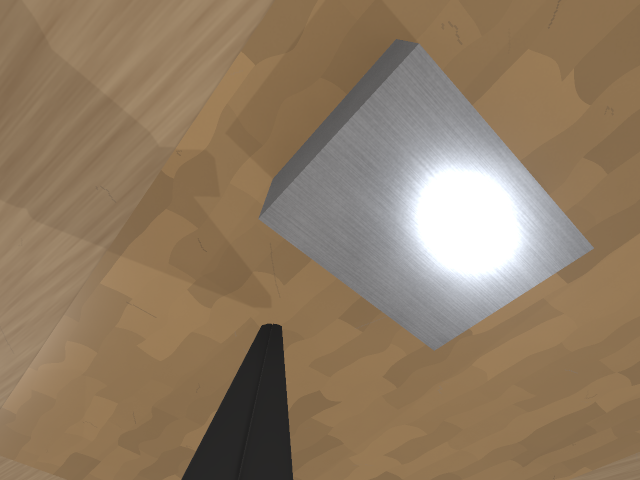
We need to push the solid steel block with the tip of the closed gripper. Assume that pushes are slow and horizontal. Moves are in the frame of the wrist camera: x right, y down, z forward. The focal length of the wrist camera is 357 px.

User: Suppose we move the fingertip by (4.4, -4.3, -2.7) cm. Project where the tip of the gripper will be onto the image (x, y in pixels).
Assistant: (385, 226)

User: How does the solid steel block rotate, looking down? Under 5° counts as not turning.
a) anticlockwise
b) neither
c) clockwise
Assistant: b

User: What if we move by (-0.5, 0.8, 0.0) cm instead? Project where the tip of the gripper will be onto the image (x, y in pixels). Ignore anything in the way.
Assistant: (260, 347)

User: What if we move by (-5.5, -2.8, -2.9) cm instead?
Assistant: (106, 271)
